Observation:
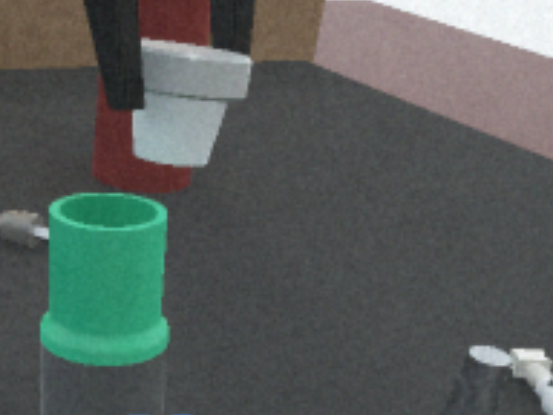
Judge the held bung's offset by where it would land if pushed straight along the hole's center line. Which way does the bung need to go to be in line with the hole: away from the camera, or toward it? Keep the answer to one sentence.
It needs to go toward the camera.
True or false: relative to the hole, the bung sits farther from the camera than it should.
True
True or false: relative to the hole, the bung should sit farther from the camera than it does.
False
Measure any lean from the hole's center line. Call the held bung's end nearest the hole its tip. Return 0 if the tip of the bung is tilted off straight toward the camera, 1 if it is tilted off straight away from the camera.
0
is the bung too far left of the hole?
no
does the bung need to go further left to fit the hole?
yes
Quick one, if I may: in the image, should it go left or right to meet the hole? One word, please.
left
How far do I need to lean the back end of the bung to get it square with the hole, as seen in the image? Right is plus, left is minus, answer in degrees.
-4.6°
